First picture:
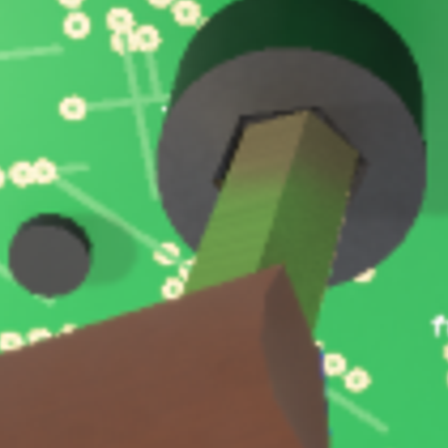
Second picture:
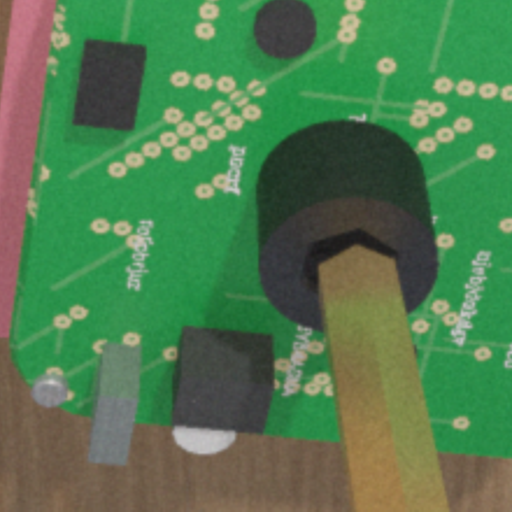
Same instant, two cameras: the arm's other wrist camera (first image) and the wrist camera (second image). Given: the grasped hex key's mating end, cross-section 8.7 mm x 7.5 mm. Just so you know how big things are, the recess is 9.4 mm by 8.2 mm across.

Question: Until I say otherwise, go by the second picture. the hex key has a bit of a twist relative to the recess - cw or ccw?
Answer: ccw
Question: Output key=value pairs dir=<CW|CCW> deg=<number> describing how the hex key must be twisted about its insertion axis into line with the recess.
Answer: dir=CW deg=11
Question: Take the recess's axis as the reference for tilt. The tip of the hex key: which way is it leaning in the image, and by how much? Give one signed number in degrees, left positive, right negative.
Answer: 3°
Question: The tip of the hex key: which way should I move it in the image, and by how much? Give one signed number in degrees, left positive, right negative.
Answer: -3°
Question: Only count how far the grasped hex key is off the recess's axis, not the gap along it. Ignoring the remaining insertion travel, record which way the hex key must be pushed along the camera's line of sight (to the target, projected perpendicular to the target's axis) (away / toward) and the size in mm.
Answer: Toward, 0.8 mm
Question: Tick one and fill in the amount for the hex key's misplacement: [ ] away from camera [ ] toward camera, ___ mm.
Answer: Away from camera, 0.8 mm
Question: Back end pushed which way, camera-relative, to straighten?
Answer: Away from the camera.
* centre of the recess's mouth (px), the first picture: (290, 173)
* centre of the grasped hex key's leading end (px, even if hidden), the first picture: (297, 165)
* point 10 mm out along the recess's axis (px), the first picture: (282, 246)
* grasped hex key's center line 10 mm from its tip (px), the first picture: (275, 234)
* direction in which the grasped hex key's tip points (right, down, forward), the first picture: [0.16, -0.41, 0.90]
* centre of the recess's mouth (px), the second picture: (349, 268)
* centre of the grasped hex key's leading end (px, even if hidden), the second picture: (355, 276)
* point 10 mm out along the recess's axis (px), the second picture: (357, 349)
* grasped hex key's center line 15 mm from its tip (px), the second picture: (377, 392)
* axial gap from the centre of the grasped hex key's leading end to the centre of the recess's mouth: 0.5 mm
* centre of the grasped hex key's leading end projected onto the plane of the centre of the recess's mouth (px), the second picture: (355, 273)
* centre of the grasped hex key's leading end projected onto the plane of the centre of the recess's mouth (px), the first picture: (297, 162)
